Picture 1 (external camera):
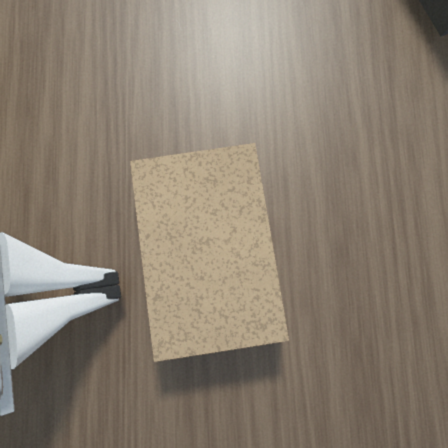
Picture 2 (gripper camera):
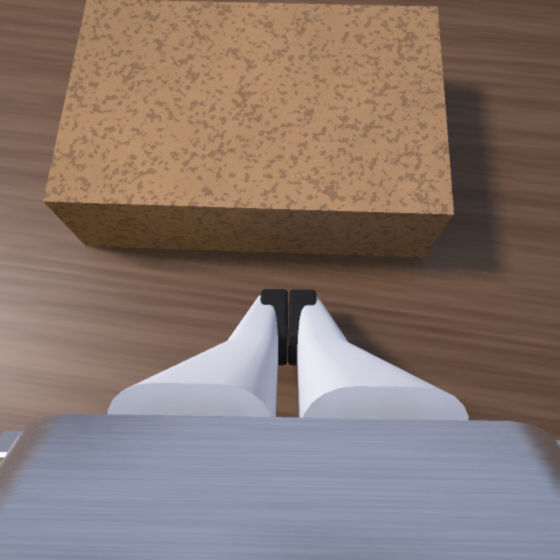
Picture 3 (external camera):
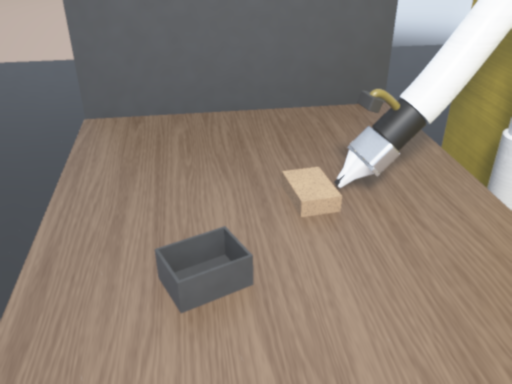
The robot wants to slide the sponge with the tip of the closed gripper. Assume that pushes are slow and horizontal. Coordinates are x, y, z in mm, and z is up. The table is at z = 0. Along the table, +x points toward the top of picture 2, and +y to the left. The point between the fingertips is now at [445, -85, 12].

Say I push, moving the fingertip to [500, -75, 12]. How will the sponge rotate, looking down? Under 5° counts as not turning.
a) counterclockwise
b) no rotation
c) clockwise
b
